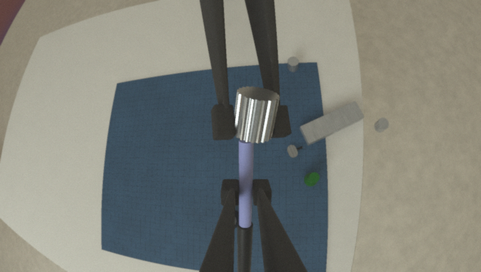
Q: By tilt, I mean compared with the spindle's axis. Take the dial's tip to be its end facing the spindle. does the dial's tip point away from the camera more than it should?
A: yes
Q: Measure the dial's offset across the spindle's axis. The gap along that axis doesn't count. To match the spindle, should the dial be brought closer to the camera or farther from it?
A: Farther
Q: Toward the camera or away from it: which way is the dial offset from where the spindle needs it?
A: Toward
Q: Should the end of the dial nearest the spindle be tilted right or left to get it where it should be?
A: right
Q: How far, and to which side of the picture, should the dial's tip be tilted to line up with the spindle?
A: 7° to the right
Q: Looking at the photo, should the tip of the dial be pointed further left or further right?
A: It should be pointed further right.
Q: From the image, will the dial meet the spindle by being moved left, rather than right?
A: Yes
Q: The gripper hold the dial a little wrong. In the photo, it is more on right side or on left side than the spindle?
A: Right side
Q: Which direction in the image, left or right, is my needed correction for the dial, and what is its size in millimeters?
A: Left, 3 mm
